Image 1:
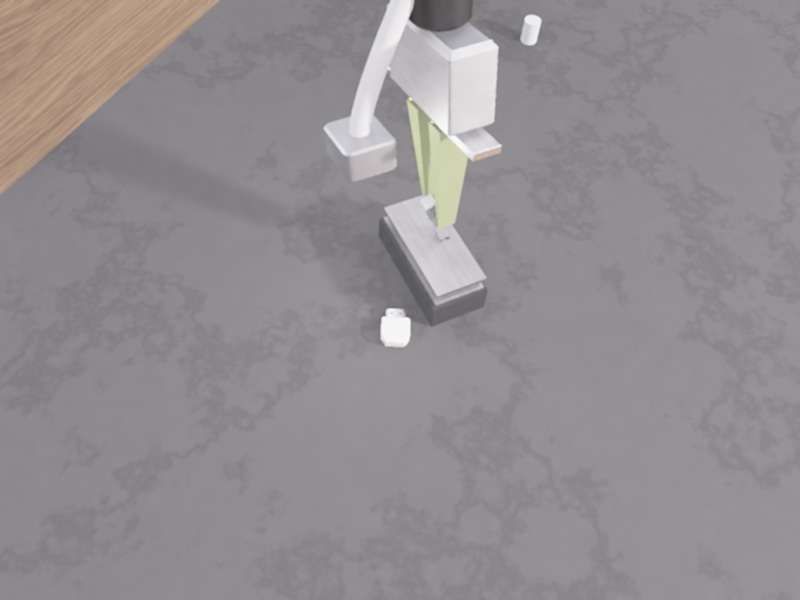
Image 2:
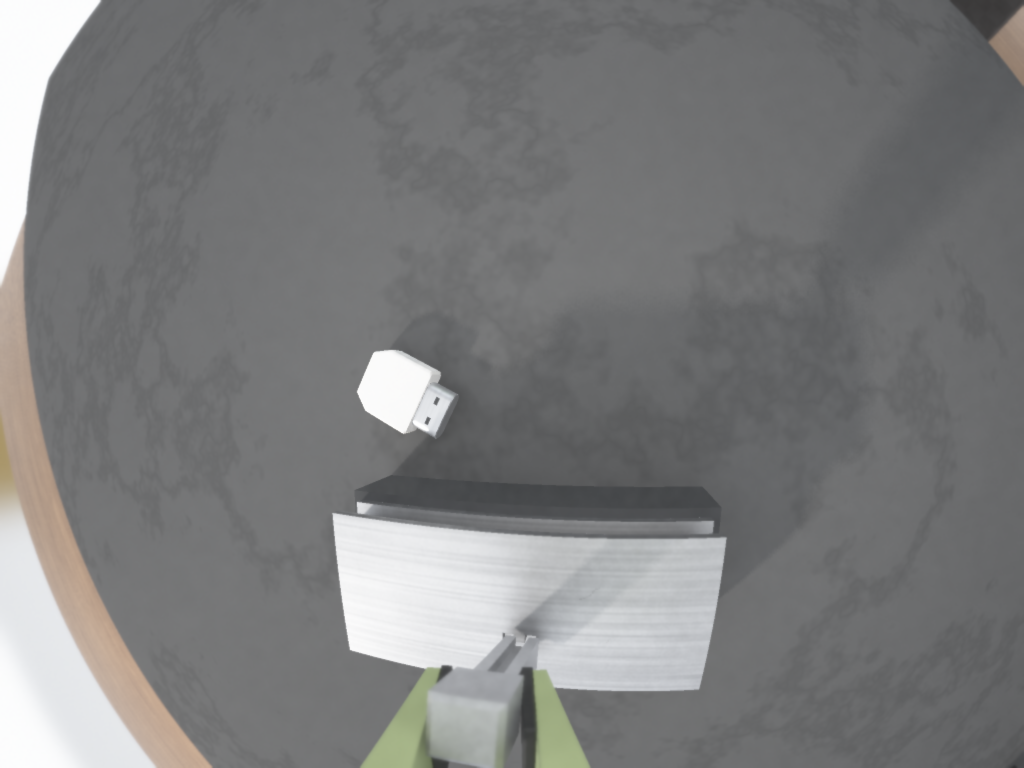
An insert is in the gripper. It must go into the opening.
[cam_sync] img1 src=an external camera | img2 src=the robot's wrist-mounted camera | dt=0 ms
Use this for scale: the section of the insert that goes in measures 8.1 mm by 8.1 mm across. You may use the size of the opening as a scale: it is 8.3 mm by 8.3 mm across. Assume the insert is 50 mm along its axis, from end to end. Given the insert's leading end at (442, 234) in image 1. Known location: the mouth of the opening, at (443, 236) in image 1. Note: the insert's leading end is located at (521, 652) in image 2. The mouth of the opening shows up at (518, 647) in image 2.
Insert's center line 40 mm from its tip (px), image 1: (430, 207)
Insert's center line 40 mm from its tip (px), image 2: (480, 710)
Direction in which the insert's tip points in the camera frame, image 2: [0.18, 0.34, 0.92]
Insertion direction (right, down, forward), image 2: [0.21, 0.00, 0.98]
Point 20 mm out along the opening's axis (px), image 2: (500, 697)
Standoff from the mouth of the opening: 2.5 mm
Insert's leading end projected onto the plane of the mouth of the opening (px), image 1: (442, 236)

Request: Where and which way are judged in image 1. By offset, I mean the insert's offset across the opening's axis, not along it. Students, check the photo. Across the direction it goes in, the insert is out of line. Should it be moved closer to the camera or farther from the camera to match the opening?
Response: Closer

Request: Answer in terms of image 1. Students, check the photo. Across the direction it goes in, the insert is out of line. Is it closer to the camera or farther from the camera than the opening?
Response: Farther
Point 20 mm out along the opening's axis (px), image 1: (445, 220)

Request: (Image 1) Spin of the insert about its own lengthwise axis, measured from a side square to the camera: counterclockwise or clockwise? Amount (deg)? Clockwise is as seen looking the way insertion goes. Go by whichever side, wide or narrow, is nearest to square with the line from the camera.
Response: Unclear from this view: probably between 2 deg clockwise and 28 deg counterclockwise. I'd look again from closer, or from another side.
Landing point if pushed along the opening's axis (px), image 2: (523, 646)

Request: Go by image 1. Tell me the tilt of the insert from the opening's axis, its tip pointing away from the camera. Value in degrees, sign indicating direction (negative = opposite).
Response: 11

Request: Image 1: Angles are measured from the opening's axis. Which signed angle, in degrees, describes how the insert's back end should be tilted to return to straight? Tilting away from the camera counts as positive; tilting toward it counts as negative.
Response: +11°

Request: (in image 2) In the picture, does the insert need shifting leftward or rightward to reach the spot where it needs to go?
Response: It needs shifting leftward.

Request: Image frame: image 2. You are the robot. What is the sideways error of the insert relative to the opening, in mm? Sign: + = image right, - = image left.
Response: +0.9 mm
